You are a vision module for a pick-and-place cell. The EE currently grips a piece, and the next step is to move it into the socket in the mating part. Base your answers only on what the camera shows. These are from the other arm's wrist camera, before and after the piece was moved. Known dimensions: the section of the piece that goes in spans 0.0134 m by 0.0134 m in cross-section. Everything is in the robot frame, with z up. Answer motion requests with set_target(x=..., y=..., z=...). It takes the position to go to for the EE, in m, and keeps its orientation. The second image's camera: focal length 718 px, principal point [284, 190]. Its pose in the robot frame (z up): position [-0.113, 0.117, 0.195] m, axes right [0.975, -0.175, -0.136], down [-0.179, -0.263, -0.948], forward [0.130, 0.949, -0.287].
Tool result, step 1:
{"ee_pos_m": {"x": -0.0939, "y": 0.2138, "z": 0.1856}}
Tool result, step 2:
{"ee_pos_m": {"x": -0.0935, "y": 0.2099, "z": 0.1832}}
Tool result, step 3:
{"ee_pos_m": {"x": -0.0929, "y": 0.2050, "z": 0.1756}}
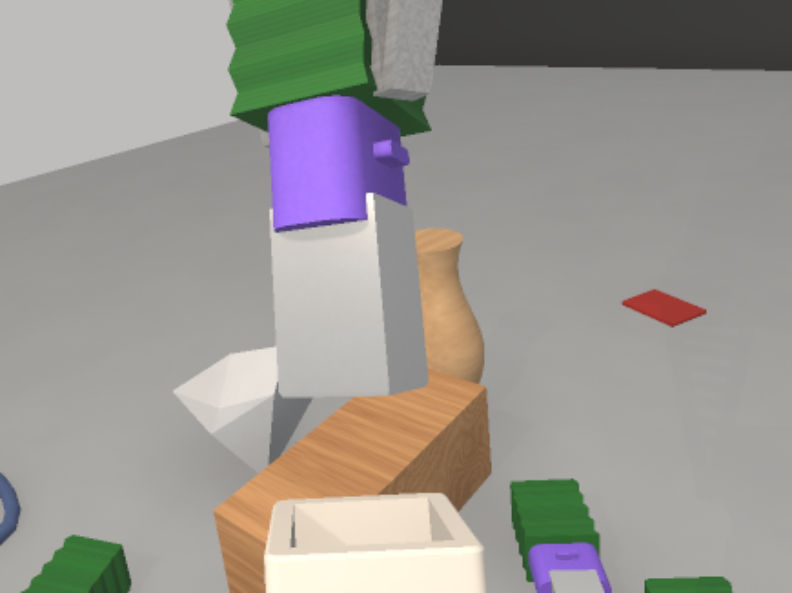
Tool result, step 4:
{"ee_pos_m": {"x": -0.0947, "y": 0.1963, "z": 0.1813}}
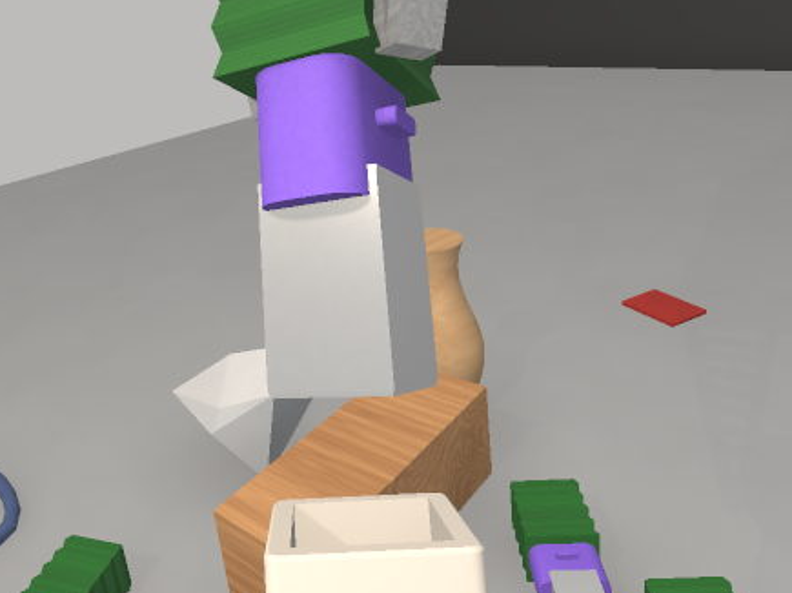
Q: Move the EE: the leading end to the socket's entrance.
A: set_target(x=-0.0961, y=0.1926, z=0.1687)
